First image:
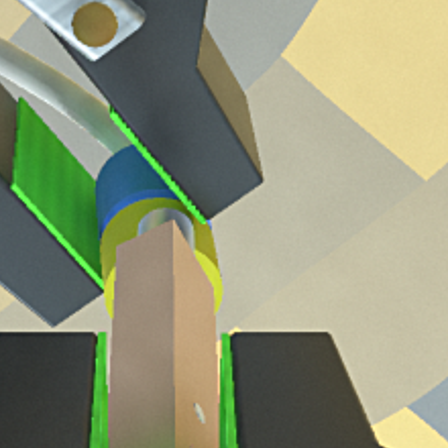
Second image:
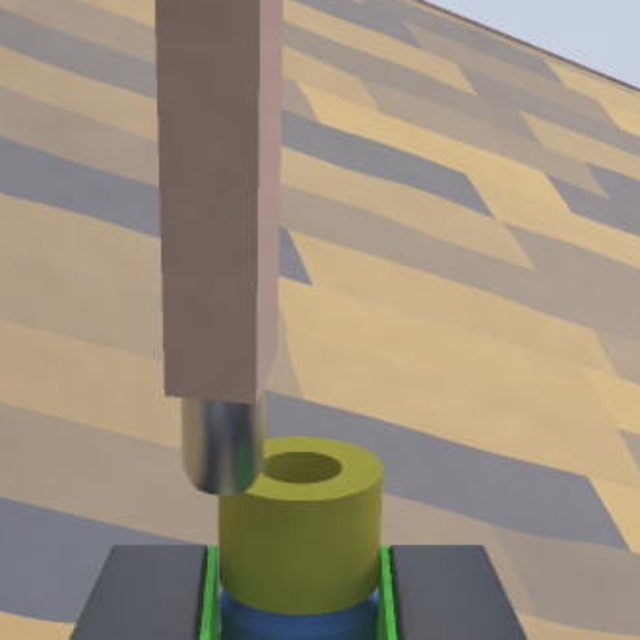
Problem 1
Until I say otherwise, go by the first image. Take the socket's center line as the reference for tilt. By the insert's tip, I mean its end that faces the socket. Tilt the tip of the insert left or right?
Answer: Left

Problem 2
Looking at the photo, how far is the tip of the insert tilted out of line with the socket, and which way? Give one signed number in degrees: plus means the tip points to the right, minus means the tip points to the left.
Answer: 4°

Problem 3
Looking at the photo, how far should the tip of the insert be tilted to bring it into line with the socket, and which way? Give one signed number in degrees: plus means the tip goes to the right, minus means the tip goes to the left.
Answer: -4°

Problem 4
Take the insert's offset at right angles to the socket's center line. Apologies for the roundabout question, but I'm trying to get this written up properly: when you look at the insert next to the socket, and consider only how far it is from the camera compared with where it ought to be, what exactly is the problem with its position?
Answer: It's too close to the camera

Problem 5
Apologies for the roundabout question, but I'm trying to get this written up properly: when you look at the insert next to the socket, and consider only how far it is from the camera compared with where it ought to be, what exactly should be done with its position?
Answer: Move it farther from the camera

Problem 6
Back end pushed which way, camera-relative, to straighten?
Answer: Away from the camera.

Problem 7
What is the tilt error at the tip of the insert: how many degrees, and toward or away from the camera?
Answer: 5° away from the camera

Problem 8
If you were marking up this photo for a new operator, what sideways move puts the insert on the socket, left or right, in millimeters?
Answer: Left, 1 mm

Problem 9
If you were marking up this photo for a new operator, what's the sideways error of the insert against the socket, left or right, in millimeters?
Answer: Right, 1 mm
